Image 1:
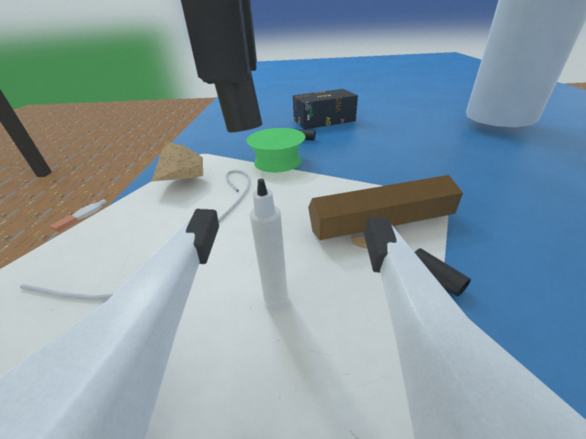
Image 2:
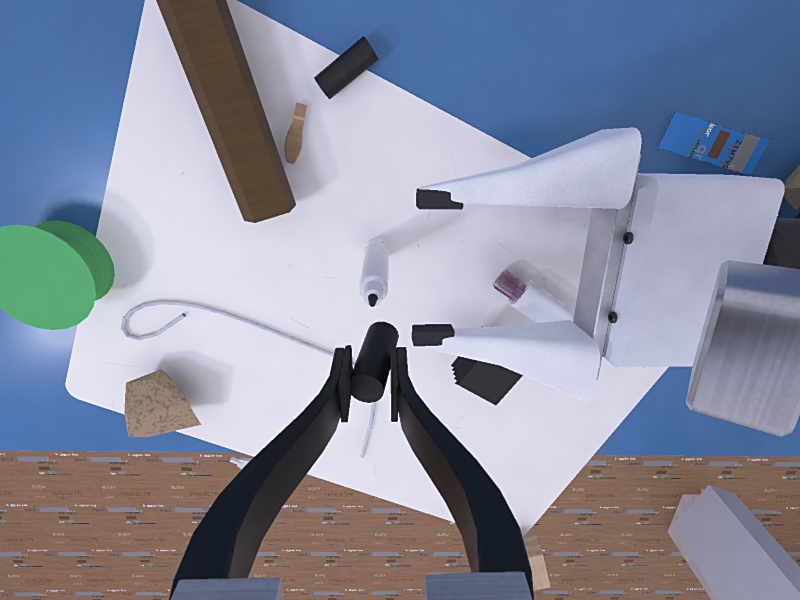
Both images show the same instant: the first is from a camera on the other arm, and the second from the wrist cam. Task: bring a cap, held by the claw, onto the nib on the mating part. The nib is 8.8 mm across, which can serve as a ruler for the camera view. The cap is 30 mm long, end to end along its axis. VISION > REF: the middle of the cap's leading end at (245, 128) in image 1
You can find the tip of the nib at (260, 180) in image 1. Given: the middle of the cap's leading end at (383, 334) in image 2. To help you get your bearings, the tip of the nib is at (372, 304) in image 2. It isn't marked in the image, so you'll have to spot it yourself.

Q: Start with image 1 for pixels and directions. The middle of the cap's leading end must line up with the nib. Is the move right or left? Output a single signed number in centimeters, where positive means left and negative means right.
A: -0.30
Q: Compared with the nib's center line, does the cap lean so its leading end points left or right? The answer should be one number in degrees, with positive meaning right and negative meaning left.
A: 6
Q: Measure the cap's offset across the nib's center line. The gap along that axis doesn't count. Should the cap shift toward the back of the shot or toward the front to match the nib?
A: Toward the back
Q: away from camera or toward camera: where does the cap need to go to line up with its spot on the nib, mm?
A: away from camera, 4.4 mm
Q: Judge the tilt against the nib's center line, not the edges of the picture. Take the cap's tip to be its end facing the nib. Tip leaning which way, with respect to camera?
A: Toward the camera.
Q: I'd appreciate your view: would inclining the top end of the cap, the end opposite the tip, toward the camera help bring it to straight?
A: Yes
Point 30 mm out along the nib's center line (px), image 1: (250, 99)
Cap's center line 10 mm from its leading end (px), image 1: (237, 96)
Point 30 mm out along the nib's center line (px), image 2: (369, 339)
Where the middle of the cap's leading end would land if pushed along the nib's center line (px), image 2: (383, 308)
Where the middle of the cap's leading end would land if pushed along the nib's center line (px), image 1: (253, 186)
